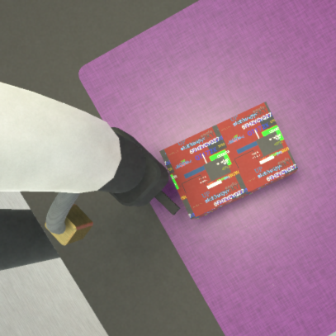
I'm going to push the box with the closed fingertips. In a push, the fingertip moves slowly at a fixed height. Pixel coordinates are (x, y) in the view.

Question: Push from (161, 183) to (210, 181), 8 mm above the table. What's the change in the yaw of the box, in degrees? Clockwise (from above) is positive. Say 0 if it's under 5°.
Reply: -19
